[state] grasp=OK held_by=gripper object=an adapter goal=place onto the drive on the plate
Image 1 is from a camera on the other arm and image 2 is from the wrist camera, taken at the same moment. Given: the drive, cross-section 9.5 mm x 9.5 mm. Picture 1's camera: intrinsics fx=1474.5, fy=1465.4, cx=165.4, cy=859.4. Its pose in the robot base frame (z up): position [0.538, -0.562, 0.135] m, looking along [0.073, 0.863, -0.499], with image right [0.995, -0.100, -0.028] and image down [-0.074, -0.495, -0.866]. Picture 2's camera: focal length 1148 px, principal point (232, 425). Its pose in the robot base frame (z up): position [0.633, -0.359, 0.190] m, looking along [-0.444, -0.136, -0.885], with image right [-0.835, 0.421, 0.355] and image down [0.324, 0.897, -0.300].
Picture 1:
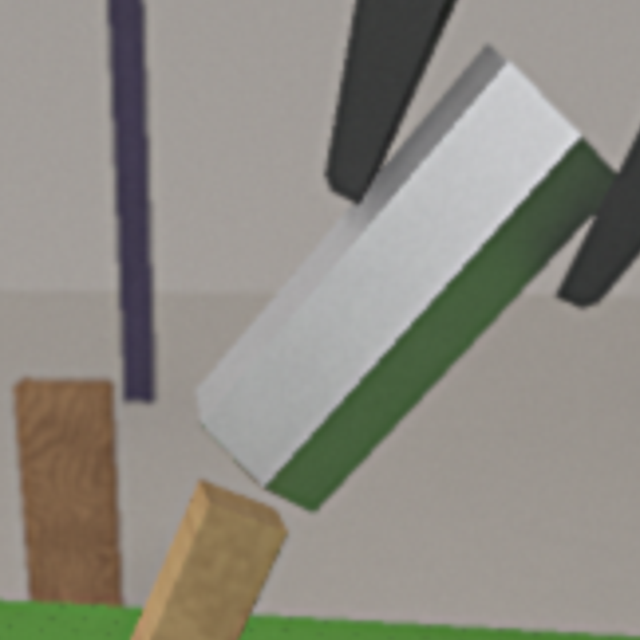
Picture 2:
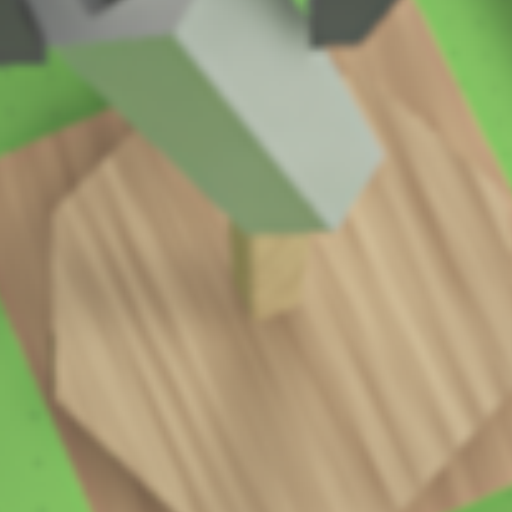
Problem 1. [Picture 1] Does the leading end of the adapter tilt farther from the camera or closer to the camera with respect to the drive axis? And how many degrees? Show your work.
If it were straight, the adapter would be seen about 80° from end-on
It's seen about 76° from end-on
Its back end leans 80 - 76 = 4° closer to the camera, so its leading end points farther from the camera
=> 4 degrees farther
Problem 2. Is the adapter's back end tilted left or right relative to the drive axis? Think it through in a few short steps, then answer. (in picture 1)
Leading end at (253, 453)
30 mm back along its center line: (448, 233)
If it were straight, that would be at (373, 181)
The difference has a component of 89.1 px right
At about 9.78 px/mm, that's 89.1 / 9.78 = 9.1 mm
Its back end leans asin(9.1 / 30) = 18° that way, so its leading end points left
=> right
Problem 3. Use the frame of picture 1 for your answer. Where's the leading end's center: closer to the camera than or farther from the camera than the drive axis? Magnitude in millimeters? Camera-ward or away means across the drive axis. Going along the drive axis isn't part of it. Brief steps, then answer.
Picture 1: leading end at (253, 453), drive at (243, 505)
Picture 2: leading end at (296, 161), drive at (271, 116)
Let g be the gap along the axis, d the offset away from picture 1's camera, and s the offset to the right in picture 1
s ≈ -1.2 mm
In picture 1 it looks 5.6 mm out along the axis: 0.98 g + 0.21 d = 5.6
In picture 2 it looks -4.6 mm out along the axis: 0.4 g - 0.9 d - 0.2 s = -4.6
Solving: g = 4.2 mm, d = 7.2 mm
=> 7.2 mm farther
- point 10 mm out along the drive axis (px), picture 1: (282, 418)
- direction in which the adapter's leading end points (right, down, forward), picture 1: [-0.63, 0.62, 0.46]
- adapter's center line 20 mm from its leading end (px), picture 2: (234, 80)
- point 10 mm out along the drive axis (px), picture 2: (272, 76)
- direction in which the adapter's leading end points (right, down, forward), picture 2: [0.33, 0.16, 0.93]
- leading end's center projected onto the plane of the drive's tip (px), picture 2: (295, 175)
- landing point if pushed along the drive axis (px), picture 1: (238, 488)
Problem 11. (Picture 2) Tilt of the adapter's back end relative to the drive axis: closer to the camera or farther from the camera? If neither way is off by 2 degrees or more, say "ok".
ok
